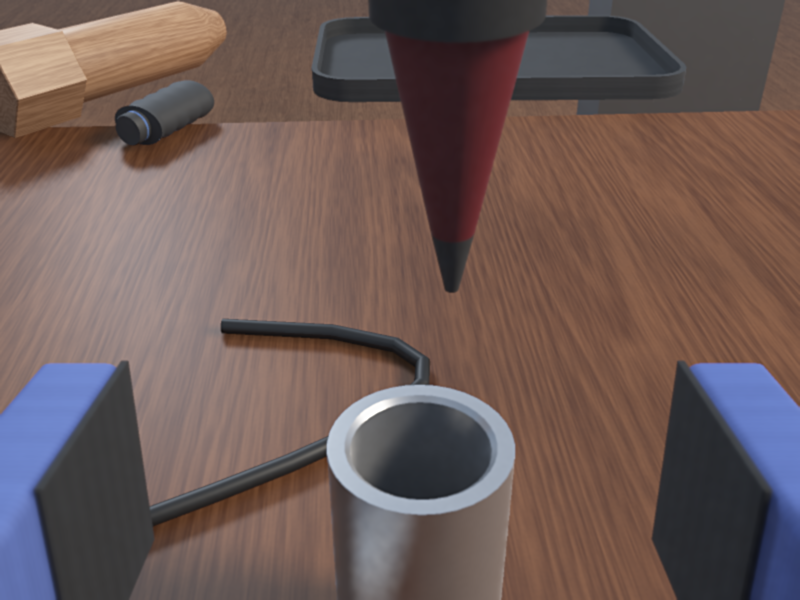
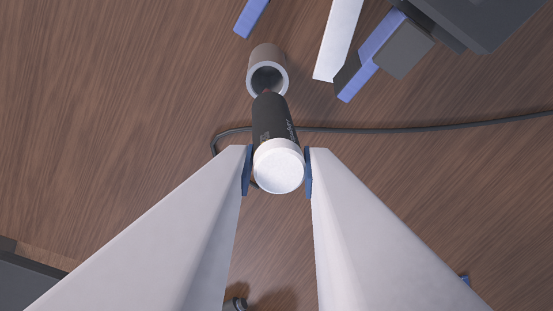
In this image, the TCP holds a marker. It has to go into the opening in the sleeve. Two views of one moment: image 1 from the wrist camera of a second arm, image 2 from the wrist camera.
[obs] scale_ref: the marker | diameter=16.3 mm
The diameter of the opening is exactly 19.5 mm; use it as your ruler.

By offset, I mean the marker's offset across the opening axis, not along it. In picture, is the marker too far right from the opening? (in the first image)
Yes
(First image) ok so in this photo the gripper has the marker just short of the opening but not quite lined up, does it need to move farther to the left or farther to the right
farther to the left
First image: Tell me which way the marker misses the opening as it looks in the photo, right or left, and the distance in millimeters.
Right, 3.3 millimeters
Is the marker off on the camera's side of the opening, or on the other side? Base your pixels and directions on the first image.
the camera's side
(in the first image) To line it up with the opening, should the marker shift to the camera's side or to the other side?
the other side
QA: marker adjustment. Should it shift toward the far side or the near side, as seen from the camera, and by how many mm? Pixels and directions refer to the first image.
Far side, 4.1 mm
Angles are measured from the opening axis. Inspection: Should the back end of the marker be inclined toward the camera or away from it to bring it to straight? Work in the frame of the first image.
The back end should be inclined 4° away from the camera.
